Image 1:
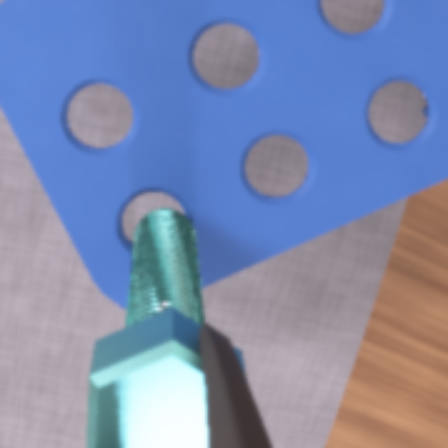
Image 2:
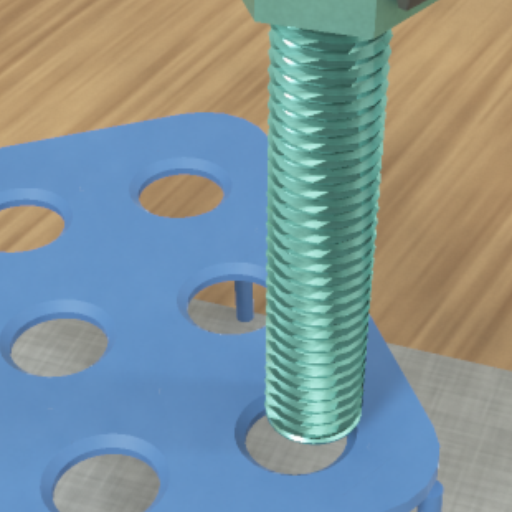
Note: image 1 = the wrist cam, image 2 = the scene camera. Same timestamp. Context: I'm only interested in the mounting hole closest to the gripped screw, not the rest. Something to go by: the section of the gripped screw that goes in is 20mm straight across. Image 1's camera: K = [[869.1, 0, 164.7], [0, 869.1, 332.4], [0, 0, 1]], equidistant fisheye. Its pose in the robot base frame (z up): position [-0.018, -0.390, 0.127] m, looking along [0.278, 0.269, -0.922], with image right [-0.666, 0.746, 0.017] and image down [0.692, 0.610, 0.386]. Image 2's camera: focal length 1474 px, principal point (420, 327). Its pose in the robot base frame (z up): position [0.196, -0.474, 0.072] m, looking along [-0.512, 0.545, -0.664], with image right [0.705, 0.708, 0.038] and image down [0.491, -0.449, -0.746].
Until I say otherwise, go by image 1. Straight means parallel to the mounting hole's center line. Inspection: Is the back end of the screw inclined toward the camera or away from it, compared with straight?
The back end is inclined 2° away from the camera.
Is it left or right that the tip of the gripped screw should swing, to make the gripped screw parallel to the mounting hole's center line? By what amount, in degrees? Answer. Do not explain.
Left, 1°
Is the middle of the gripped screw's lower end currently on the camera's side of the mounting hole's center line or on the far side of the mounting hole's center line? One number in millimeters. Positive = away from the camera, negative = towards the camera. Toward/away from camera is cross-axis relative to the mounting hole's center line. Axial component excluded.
3.3
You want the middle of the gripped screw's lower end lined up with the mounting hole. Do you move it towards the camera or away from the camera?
Towards
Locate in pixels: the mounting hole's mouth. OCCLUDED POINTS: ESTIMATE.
(154, 224)
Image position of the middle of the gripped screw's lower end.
(165, 236)
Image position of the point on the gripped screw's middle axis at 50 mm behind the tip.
(165, 297)
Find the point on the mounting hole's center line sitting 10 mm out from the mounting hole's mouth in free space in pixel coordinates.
(154, 233)
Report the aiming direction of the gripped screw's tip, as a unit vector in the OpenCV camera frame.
[0.00, -0.43, 0.90]
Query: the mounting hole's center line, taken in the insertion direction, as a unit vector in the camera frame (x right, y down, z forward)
[-0.02, -0.39, 0.92]
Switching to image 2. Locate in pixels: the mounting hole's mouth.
(296, 430)
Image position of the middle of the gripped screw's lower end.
(313, 411)
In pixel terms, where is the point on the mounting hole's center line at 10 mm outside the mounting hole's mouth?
(295, 394)
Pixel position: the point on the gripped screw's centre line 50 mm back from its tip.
(322, 216)
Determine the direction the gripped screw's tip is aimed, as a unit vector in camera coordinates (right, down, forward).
[-0.08, 0.73, 0.68]
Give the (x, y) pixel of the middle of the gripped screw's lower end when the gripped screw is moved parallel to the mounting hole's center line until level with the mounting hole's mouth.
(313, 419)
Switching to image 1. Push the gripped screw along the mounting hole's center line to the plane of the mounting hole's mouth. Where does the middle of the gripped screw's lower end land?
(164, 234)
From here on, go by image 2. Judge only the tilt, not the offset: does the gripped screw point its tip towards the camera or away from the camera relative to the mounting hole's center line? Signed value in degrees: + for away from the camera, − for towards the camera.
1
